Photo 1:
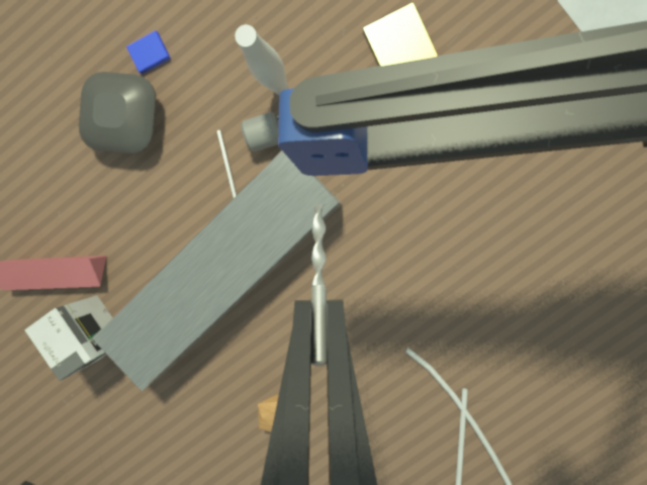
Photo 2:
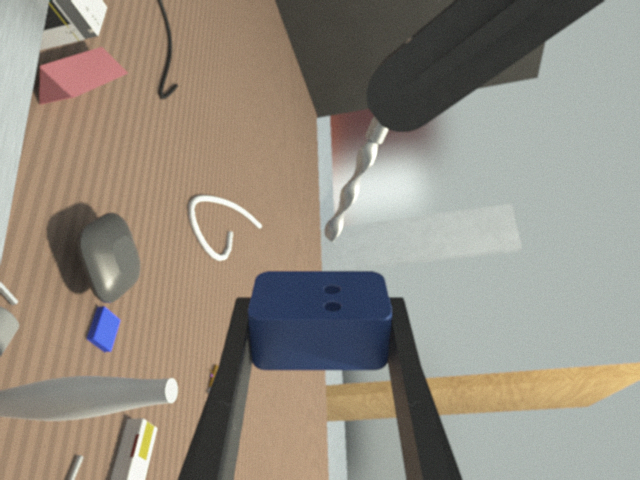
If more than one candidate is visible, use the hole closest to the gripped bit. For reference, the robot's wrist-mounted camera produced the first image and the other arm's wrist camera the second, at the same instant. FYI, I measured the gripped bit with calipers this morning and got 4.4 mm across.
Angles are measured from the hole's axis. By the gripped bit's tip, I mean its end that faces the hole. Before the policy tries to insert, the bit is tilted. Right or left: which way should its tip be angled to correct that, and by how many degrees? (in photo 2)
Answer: Right, 21 degrees

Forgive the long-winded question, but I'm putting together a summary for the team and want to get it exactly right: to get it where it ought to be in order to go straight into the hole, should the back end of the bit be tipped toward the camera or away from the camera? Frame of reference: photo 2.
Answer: Away

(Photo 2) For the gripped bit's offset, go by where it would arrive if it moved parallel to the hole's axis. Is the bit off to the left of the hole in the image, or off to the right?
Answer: It's off to the left.
